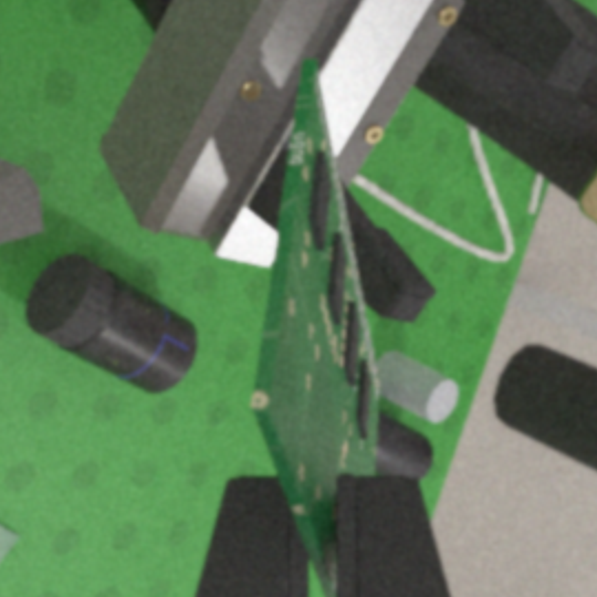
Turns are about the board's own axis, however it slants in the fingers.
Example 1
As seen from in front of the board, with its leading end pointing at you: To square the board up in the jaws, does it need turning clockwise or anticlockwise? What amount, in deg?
Anticlockwise, 8°

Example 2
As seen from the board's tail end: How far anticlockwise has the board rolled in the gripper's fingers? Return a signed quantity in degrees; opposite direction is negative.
8

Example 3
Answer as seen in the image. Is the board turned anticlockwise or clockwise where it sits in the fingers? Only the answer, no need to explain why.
Anticlockwise
